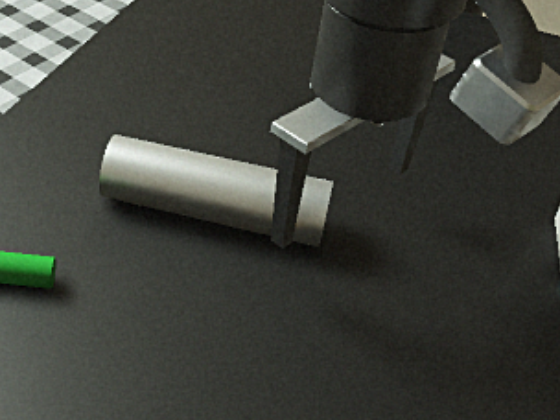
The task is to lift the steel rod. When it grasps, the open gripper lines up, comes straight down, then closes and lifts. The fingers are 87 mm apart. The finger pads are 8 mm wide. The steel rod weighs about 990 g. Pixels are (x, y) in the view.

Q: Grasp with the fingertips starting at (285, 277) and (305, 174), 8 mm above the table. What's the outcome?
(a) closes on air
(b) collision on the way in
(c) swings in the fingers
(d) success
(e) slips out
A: c
